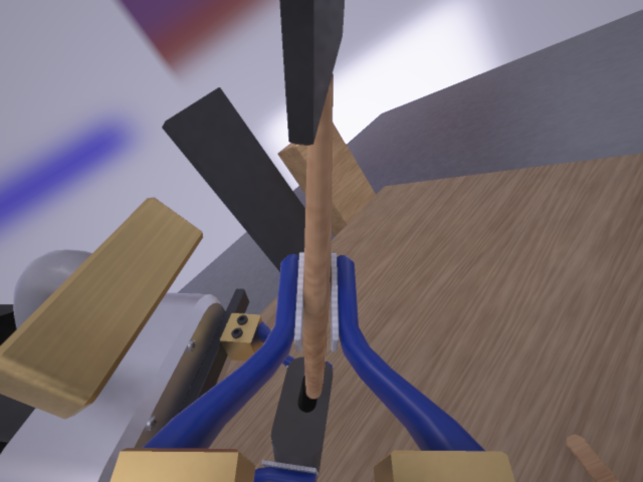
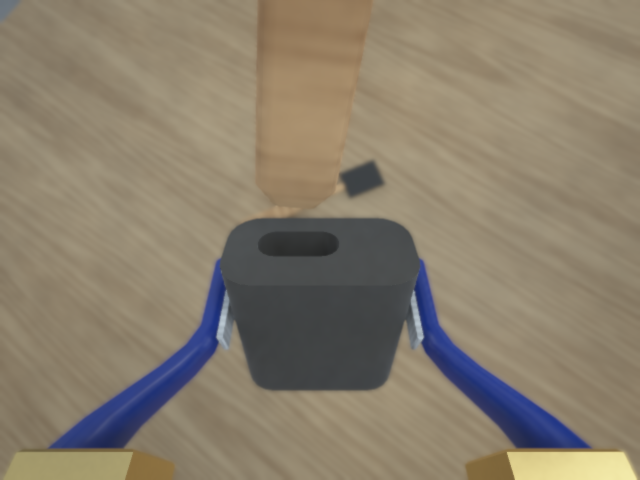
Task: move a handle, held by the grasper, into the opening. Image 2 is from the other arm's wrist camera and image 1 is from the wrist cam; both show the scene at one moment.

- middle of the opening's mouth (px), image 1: [309, 391]
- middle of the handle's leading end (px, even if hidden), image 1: [315, 381]
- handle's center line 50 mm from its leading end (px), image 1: [316, 323]
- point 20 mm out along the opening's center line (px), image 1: [310, 367]
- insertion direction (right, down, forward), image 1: [-0.04, 0.75, 0.66]
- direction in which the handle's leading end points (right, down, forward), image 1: [-0.02, 0.65, 0.76]
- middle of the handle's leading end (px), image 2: [294, 202]
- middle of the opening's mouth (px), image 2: [298, 243]
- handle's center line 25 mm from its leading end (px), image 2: [309, 58]
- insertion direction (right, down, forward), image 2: [0.00, 0.76, 0.65]
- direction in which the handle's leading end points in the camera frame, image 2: [-0.14, 0.75, 0.65]
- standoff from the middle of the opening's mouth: 8.4 mm
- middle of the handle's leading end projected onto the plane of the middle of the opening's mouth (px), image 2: [296, 236]
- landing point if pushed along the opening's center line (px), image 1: [314, 391]
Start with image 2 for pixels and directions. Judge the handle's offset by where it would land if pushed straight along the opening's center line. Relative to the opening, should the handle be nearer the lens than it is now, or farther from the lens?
Nearer
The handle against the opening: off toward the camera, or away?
away
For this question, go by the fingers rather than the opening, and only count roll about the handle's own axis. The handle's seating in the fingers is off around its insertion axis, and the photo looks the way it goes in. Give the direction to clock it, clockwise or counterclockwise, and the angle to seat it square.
counterclockwise, 7°
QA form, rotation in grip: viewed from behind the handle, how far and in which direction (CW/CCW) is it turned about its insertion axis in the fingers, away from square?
7° CW
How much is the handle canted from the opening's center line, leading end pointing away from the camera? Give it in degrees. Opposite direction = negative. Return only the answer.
1
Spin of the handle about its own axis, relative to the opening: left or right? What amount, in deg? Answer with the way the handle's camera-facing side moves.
right, 2°
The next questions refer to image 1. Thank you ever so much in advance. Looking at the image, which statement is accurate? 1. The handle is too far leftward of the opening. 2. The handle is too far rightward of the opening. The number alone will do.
2
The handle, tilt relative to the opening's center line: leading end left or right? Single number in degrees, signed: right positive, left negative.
1
